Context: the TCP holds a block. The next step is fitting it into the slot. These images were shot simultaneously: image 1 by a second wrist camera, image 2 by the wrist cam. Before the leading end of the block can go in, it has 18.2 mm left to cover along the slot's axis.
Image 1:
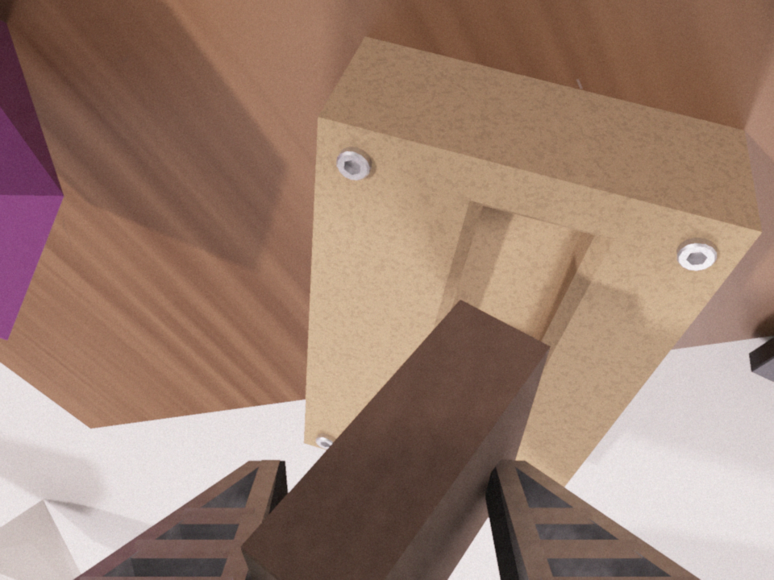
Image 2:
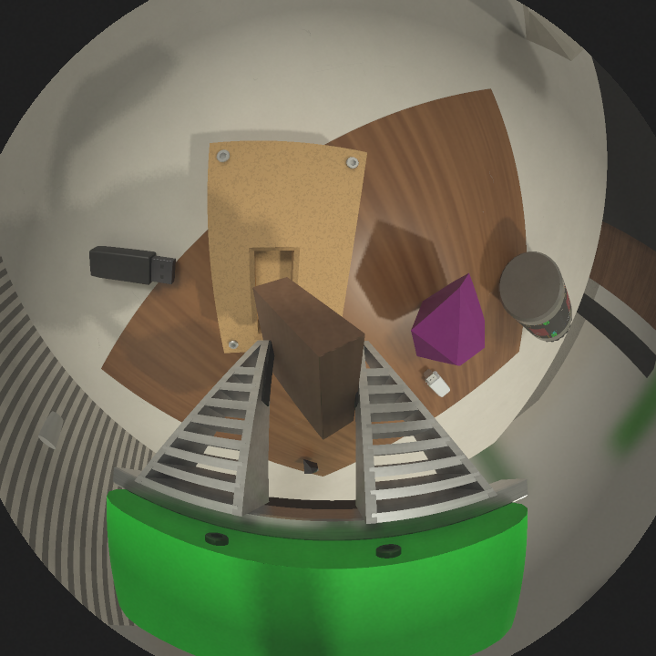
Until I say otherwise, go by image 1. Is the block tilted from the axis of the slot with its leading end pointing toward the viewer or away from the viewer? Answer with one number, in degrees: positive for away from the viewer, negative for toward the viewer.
1
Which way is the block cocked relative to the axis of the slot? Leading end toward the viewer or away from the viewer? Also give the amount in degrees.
1° away
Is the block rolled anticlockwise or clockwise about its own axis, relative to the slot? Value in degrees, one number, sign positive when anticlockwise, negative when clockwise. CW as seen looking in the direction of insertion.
7
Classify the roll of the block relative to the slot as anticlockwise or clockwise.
anticlockwise
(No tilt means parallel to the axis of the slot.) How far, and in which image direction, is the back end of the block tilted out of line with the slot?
21° to the left
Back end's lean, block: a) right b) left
b
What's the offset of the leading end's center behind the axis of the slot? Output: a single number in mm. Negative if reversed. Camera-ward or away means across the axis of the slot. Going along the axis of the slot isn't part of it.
-2.6
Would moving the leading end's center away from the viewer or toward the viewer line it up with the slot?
away
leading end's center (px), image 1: [486, 405]
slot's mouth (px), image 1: [501, 318]
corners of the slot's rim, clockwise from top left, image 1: [480, 215], [594, 245], [516, 396], [432, 372]
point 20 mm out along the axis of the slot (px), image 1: [480, 425]
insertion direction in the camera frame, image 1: [0.25, -0.72, 0.65]
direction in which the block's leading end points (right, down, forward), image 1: [0.59, -0.59, 0.55]
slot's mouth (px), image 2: [274, 297]
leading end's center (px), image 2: [276, 326]
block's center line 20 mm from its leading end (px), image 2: [305, 358]
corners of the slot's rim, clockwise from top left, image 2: [254, 252], [294, 252], [291, 334], [258, 336]
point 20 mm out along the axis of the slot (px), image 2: [276, 323]
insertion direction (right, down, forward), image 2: [-0.26, -0.56, 0.79]
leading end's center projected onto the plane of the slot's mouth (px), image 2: [274, 302]
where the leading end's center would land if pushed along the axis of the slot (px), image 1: [504, 307]
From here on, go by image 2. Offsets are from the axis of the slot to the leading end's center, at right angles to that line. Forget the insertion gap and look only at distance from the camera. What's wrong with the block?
Too far from the camera.
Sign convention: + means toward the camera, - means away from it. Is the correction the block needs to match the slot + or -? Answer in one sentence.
The correction is +.
